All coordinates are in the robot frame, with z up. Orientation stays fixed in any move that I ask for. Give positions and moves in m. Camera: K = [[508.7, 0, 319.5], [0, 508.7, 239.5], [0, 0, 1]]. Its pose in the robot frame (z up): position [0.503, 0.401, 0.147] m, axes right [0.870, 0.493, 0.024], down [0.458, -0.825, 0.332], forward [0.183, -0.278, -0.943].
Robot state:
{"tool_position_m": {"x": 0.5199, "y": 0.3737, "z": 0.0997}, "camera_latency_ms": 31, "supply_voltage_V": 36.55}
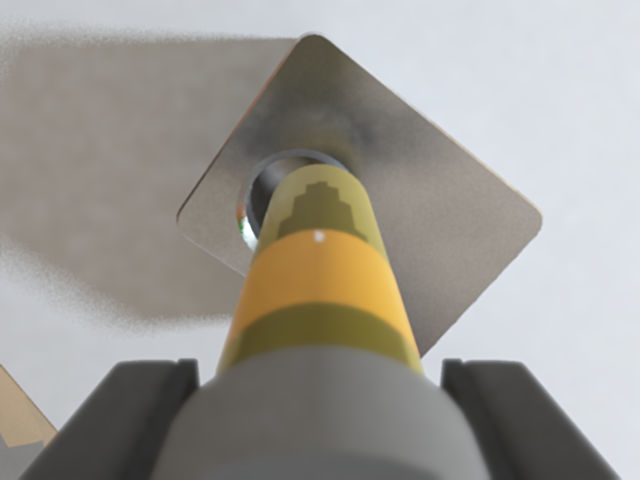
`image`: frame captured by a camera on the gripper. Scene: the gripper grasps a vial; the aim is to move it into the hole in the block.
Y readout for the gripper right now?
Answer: 0.3737 m
